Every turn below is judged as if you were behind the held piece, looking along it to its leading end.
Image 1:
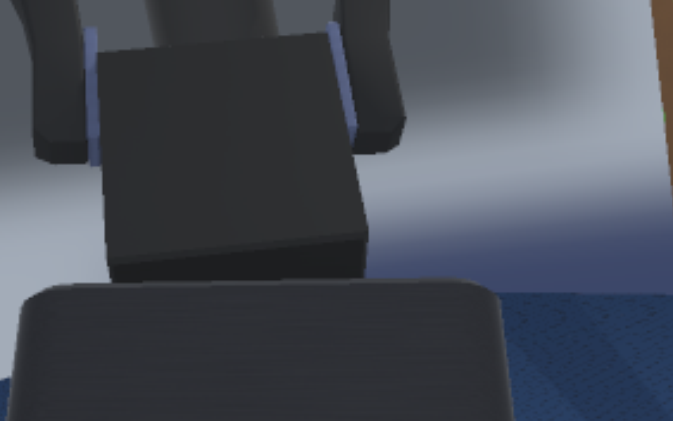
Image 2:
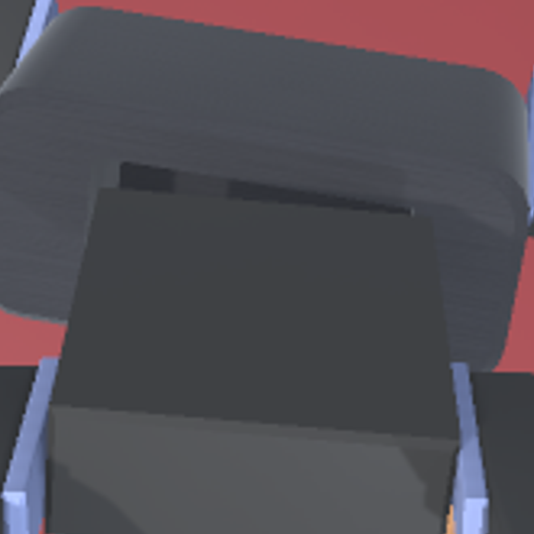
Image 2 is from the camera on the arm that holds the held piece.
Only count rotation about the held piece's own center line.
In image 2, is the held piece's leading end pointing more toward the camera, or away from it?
Away
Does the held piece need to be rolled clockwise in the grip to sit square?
No
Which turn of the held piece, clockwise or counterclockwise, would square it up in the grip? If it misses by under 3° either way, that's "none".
Counterclockwise
